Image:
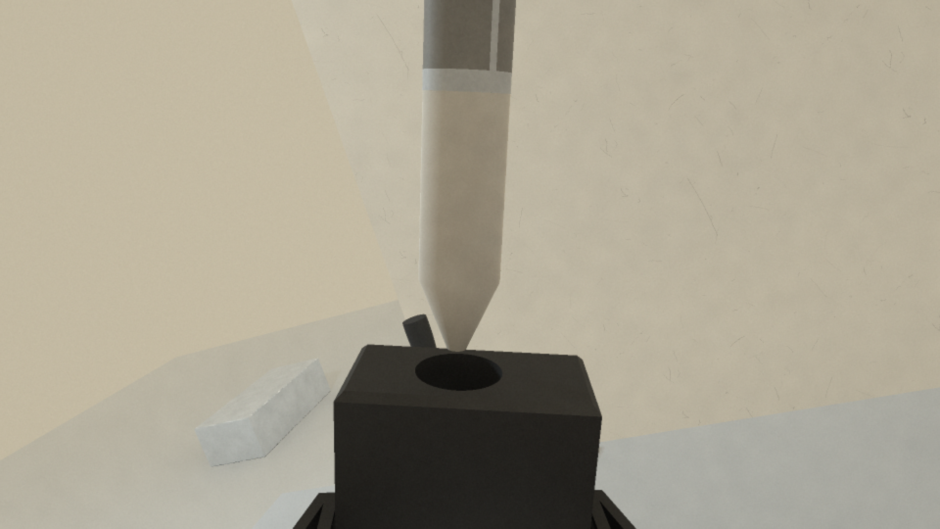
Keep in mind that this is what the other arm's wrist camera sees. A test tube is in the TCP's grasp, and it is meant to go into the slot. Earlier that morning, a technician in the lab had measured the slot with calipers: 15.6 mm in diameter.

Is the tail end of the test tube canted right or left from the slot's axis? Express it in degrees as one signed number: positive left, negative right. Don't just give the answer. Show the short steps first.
Tip at (456, 347)
50 mm back along its center line: (467, 60)
If it were straight, that would be at (467, 60)
The difference has a component of 0.0 px left
At about 6.16 px/mm, that's 0.0 / 6.16 = 0.0 mm
Its tail end leans asin(0.0 / 50) = 0° that way
So: 0
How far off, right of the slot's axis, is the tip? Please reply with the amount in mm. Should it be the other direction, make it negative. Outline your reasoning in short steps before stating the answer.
Tip at (456, 347), slot at (458, 370)
Gap along the axis ≈ 2.8 mm
Pushed straight in, it lands at (456, 361)
Its miss has a component of 3.1 px left
Scale that way ≈ 5.53 px/mm
Offset = 3.1 / 5.53 = 0.6 mm
So: -0.6
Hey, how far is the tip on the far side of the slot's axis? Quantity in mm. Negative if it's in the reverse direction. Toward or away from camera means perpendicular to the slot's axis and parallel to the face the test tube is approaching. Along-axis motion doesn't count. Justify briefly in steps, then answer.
Tip at (456, 347), slot at (458, 370)
Gap along the axis ≈ 2.8 mm
Pushed straight in, it lands at (456, 361)
Its miss has a component of 8.8 px away from the camera
Scale that way ≈ 2.29 px/mm
Offset = 8.8 / 2.29 = 3.8 mm
So: 3.8
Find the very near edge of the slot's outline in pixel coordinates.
(458, 390)
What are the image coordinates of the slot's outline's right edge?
(502, 372)
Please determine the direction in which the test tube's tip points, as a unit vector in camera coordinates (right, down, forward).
[-0.04, 0.97, 0.26]
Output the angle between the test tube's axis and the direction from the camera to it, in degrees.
68
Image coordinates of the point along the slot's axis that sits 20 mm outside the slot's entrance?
(463, 262)
